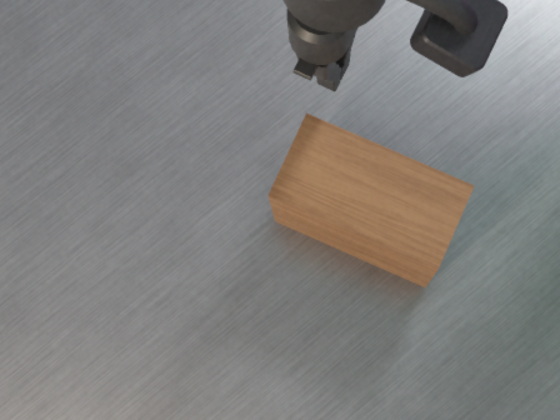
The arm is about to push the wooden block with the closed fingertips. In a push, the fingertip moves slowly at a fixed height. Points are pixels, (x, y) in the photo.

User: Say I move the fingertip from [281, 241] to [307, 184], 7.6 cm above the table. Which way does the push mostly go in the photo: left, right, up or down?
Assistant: up

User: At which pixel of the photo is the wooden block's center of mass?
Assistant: [368, 204]

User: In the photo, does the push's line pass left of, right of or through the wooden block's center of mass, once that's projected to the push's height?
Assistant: Left of it

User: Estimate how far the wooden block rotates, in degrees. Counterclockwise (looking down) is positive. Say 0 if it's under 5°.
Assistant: -23
